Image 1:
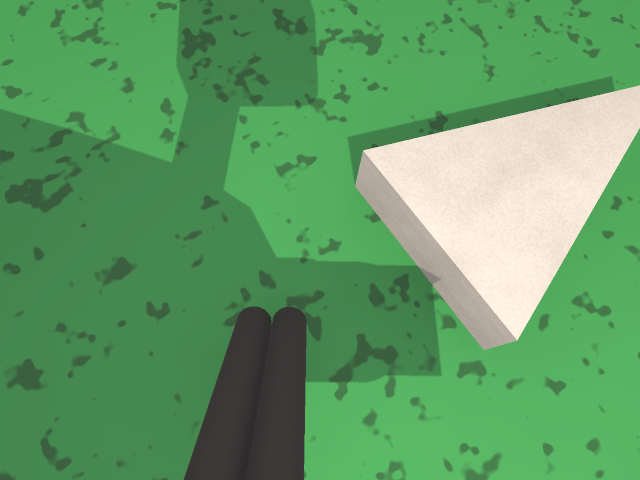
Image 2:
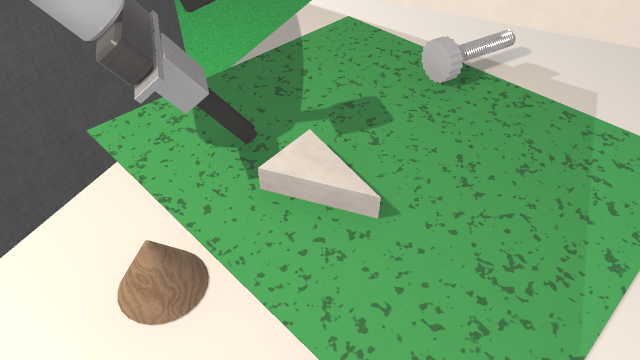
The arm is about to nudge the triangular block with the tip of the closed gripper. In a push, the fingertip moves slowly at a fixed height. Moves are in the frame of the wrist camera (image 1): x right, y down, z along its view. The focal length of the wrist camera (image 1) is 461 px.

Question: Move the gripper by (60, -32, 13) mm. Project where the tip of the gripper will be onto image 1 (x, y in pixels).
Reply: (465, 219)

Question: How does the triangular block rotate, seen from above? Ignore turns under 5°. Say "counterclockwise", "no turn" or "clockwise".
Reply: no turn
